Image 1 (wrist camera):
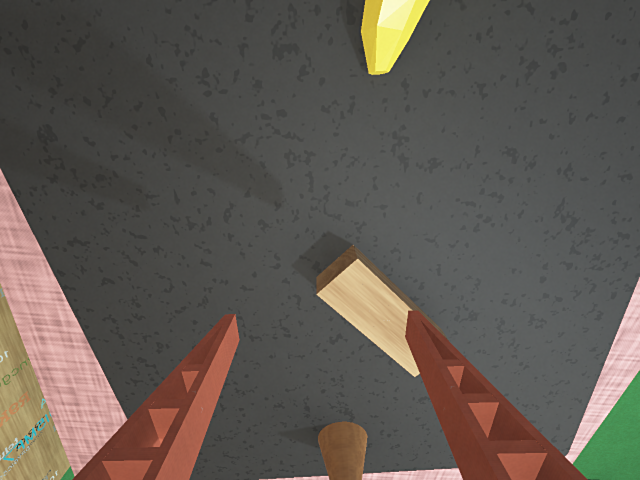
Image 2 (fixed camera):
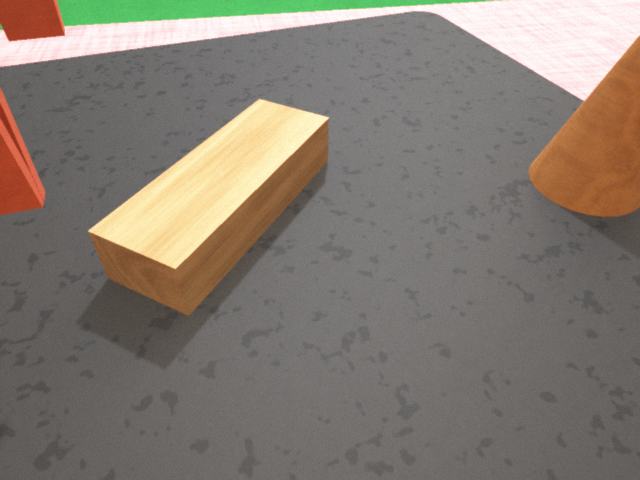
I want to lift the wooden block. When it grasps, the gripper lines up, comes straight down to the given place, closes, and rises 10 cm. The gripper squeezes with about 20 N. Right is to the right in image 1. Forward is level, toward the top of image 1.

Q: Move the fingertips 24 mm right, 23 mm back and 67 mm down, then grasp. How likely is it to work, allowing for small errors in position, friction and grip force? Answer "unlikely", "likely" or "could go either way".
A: likely

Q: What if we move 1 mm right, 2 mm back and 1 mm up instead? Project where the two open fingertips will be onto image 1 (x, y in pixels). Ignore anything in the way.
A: (238, 331) and (408, 328)

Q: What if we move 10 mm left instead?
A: (213, 327) and (383, 324)
